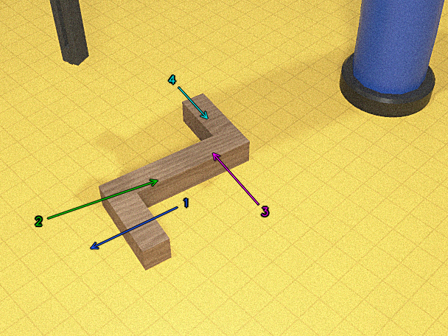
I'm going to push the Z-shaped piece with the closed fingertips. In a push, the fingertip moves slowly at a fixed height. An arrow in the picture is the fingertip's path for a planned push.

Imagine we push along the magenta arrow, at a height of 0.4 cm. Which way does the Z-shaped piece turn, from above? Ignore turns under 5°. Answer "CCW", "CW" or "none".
CCW
